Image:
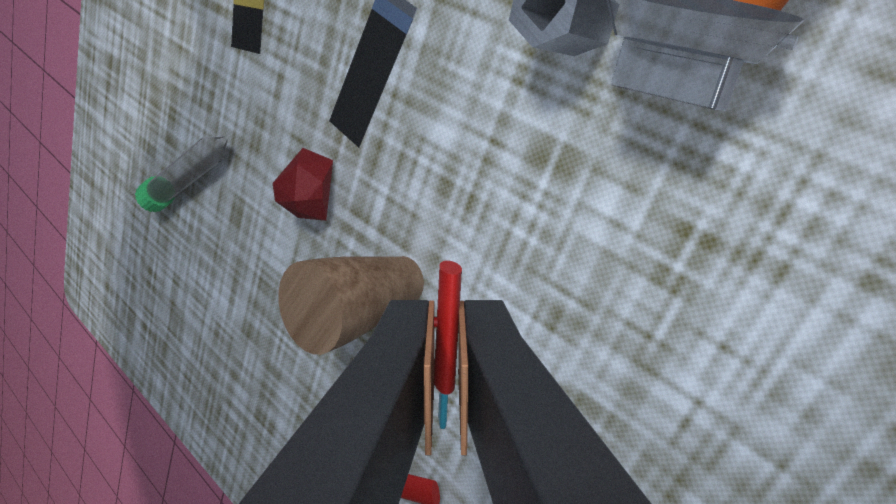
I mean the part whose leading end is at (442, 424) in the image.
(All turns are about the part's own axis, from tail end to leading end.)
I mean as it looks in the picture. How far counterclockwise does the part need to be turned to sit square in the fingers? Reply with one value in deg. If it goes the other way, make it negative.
-6
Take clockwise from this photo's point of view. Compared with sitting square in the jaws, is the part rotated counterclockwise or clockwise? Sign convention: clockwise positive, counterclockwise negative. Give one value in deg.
-6
